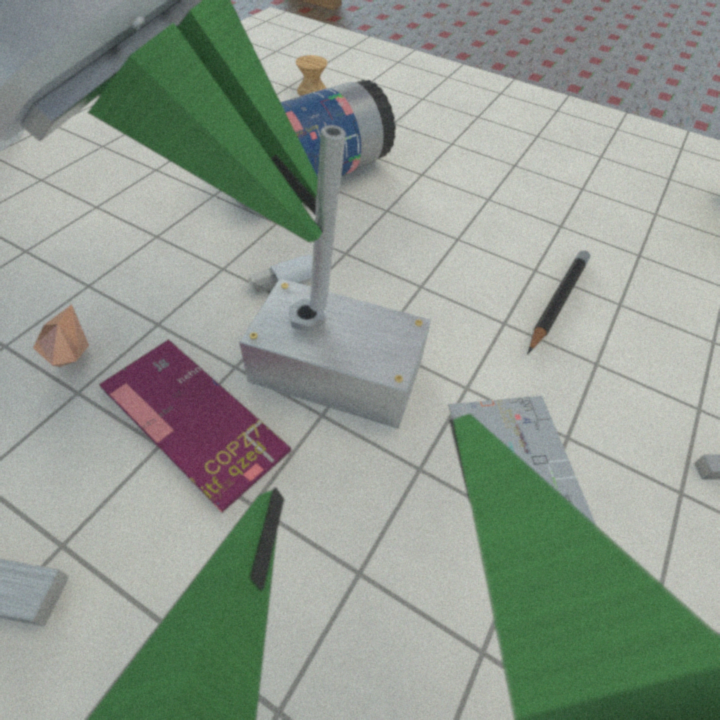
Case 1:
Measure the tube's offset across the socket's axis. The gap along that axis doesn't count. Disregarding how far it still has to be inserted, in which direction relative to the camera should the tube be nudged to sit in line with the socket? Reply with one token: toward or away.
away

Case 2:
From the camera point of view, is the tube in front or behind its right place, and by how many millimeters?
In front, 2.1 mm

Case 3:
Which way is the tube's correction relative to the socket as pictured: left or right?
Left

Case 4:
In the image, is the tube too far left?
No

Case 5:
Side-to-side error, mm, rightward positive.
5.8 mm

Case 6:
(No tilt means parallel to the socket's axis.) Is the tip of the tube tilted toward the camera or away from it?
away

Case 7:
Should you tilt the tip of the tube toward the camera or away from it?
toward

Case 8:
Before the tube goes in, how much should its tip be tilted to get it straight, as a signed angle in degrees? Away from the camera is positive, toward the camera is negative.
-1.6°

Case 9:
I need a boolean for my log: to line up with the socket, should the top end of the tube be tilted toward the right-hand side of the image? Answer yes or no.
no

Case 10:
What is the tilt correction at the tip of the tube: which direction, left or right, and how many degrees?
Right, 4.3°
